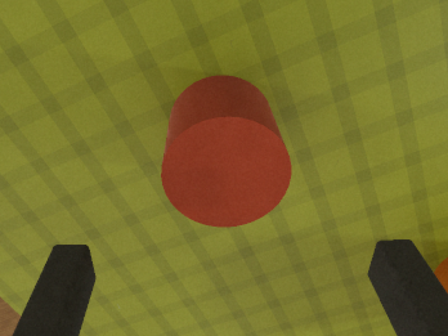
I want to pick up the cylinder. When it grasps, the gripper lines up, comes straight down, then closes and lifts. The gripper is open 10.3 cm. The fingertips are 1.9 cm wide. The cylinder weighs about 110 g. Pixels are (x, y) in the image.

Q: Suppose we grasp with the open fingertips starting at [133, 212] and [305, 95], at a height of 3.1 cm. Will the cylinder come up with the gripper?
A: Yes
